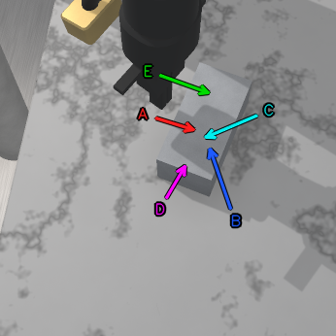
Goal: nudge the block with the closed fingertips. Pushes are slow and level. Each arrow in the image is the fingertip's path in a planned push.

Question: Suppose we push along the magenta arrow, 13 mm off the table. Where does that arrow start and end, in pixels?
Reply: From (166, 197) to (184, 166)

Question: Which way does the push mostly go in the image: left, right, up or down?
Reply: up

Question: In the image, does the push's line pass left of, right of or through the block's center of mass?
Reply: Through it

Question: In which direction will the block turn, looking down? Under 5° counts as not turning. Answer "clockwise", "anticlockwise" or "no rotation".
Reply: no rotation
